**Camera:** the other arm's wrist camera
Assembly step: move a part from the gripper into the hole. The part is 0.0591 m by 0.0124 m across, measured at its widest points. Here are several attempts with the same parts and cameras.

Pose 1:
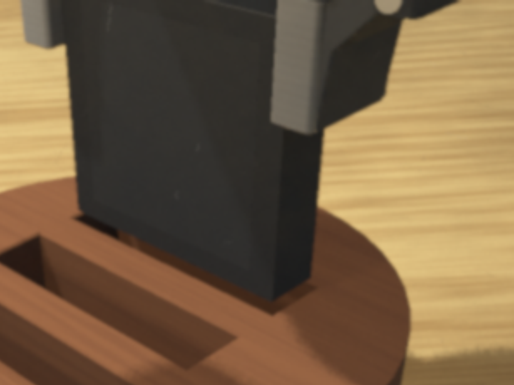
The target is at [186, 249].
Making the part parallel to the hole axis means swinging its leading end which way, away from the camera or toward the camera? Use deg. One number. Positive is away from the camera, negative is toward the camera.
0

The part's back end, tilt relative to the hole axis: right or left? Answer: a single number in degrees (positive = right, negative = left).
0

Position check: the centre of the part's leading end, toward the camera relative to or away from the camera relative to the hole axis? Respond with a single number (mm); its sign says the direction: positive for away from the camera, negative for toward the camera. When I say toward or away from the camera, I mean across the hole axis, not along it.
0

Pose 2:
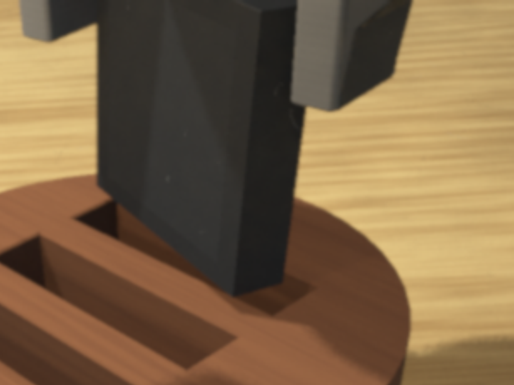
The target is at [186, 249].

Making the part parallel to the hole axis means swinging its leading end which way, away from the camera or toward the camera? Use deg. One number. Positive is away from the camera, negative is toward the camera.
+2

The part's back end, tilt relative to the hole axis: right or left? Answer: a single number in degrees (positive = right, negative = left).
+3

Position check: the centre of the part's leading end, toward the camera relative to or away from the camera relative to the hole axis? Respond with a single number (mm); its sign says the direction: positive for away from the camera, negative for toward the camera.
+3

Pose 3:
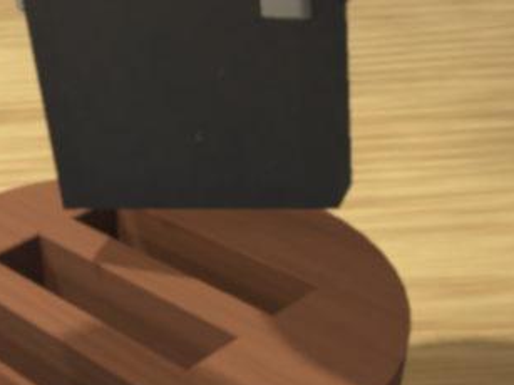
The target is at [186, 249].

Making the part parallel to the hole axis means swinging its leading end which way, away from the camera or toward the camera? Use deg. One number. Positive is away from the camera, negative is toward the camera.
+6

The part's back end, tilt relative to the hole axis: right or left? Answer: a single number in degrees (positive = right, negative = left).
-7

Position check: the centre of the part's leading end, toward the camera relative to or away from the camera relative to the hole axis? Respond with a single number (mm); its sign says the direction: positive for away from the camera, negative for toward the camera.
-6

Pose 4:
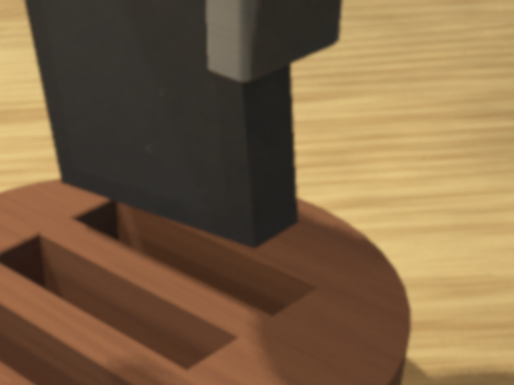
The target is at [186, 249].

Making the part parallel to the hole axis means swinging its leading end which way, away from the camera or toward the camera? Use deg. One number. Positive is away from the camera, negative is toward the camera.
+2

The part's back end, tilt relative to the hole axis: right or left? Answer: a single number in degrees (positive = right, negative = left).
-6

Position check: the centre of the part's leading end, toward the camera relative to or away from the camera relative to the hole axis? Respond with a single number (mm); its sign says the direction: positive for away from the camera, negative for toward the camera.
-4

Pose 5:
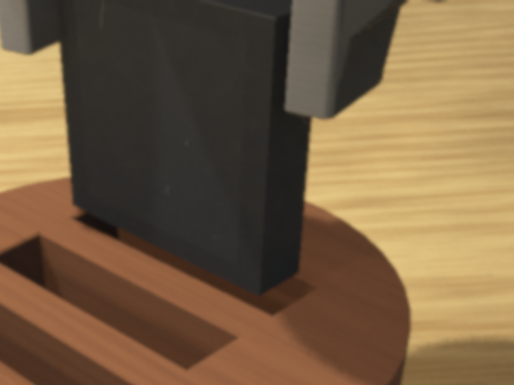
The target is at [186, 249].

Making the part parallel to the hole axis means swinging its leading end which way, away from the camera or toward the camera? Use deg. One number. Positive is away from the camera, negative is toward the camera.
0

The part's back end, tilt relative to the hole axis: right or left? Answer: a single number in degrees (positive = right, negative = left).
0

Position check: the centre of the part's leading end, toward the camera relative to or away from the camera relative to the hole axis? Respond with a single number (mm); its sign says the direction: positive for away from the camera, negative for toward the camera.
+3

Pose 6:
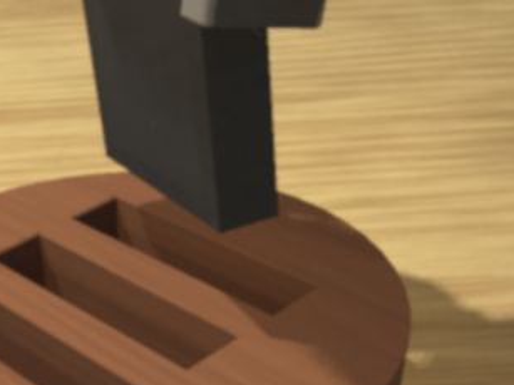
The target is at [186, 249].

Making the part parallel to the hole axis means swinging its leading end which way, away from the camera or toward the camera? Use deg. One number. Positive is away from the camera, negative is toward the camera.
+6

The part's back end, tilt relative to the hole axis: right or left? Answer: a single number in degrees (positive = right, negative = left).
-6

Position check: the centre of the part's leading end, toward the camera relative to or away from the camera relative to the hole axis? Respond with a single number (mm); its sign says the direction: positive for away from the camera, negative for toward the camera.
-1

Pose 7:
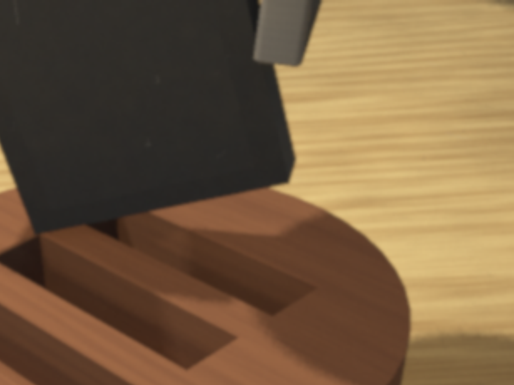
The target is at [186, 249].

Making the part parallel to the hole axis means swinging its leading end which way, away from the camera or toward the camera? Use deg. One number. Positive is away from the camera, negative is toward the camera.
+6

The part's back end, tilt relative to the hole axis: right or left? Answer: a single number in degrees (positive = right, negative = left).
-16

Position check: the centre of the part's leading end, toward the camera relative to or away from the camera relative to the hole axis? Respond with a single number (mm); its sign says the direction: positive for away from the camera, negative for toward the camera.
+6

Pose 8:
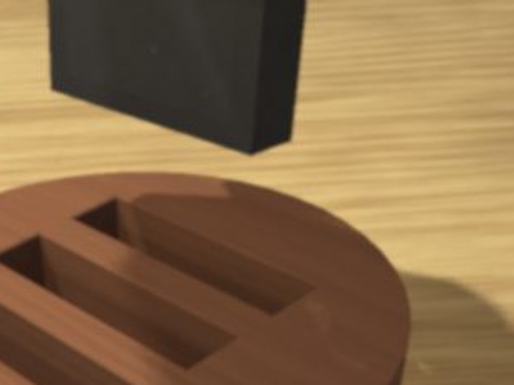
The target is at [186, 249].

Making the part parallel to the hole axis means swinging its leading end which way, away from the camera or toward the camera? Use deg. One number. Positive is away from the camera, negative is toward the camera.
+5

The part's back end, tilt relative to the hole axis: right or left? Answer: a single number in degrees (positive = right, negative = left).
+3

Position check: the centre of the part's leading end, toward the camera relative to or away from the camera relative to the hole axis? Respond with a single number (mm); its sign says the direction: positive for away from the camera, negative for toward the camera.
+8
